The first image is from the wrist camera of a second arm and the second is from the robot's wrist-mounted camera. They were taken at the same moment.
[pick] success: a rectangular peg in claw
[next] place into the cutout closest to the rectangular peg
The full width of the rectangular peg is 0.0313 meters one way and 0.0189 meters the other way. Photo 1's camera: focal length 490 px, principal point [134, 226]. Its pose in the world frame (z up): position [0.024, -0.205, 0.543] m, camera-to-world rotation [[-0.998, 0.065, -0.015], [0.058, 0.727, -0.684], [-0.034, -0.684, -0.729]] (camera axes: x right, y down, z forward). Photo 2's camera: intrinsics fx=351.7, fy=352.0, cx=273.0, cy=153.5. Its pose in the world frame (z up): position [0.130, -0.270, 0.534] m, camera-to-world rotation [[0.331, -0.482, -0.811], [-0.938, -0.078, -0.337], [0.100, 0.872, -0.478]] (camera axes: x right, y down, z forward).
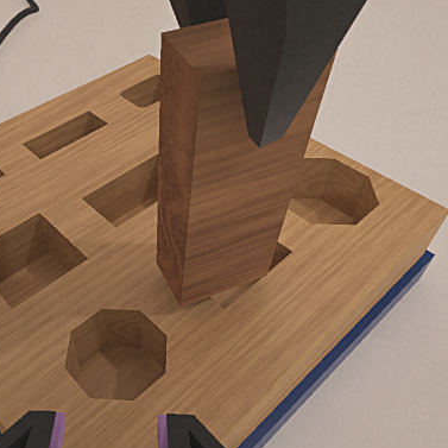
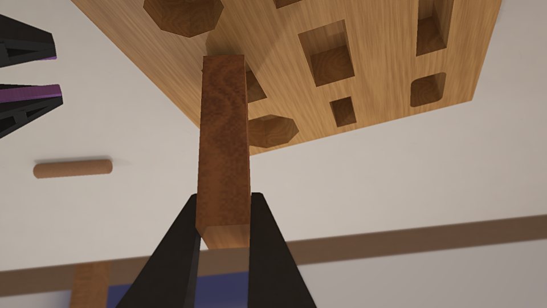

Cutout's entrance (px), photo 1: [233, 259]
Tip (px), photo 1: [210, 269]
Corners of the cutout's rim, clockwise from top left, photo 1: [174, 267], [241, 217], [292, 251], [224, 309]
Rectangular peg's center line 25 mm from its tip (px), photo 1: [219, 218]
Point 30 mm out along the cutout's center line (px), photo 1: [245, 197]
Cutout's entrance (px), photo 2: [236, 84]
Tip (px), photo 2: [227, 77]
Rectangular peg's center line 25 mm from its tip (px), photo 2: [227, 119]
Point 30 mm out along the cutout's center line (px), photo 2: [239, 131]
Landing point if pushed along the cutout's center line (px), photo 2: [226, 70]
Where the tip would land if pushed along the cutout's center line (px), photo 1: [209, 278]
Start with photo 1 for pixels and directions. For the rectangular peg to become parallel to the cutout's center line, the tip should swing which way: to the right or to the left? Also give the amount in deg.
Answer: Right, 1°
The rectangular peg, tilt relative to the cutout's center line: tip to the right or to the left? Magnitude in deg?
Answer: Left, 1°
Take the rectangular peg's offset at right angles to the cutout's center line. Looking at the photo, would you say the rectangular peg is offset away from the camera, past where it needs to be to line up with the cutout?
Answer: No
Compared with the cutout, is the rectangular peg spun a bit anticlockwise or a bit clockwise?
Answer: clockwise
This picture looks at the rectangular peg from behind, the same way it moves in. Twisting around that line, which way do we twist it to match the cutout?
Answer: Counterclockwise.
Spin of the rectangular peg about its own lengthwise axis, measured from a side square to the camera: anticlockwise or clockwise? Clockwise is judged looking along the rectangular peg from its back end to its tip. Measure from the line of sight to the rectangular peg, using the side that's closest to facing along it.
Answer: Anticlockwise
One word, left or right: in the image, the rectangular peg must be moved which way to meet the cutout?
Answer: right
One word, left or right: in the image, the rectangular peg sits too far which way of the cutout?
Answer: left
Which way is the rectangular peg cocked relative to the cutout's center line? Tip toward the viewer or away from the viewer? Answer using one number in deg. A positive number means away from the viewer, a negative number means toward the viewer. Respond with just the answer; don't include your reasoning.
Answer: +2
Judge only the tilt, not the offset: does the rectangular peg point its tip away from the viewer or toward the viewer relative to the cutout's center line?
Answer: Away
